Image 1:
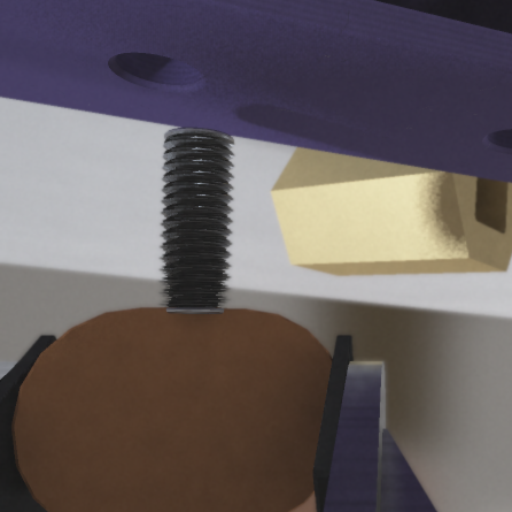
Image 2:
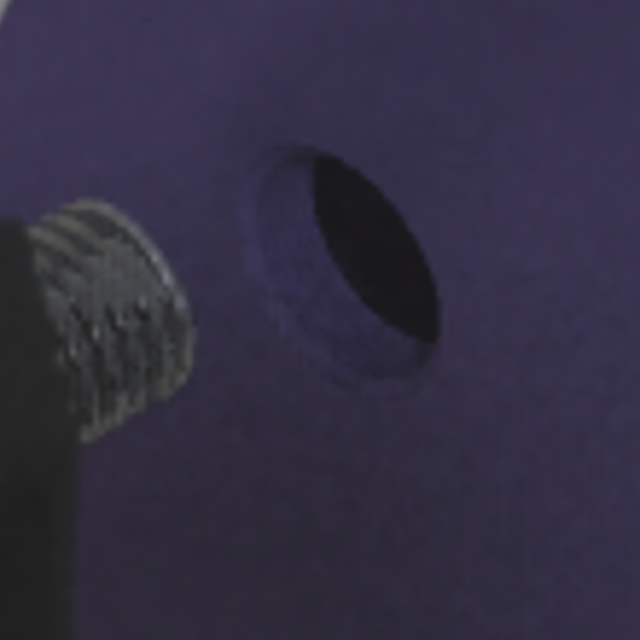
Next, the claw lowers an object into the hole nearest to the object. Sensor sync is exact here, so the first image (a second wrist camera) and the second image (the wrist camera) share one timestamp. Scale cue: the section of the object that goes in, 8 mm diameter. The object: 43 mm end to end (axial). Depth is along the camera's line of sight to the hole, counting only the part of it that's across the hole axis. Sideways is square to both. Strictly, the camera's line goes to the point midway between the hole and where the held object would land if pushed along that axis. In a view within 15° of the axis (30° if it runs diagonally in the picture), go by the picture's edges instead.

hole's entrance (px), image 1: x=158, y=73
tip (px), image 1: x=199, y=136
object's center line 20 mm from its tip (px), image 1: x=194, y=312
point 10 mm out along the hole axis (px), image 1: x=147, y=164
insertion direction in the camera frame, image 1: [0.07, -0.99, 0.15]
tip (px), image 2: x=128, y=292
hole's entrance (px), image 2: x=336, y=272
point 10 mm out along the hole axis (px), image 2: x=162, y=376
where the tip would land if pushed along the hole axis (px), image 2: x=205, y=248
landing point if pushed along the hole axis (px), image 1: x=204, y=98
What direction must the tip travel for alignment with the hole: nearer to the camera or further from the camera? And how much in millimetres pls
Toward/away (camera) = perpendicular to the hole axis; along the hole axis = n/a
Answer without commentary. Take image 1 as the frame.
4.7 mm nearer
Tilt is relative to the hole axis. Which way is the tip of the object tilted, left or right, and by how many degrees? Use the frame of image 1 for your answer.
Left, 5 degrees
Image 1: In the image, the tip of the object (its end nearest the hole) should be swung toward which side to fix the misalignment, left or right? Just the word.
right
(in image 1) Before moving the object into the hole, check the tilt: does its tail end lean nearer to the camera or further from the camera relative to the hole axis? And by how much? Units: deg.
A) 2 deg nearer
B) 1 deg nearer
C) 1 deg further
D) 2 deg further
D
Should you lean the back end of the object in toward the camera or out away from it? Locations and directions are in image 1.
toward
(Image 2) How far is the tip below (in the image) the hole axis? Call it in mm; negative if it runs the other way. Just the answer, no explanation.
-3.1
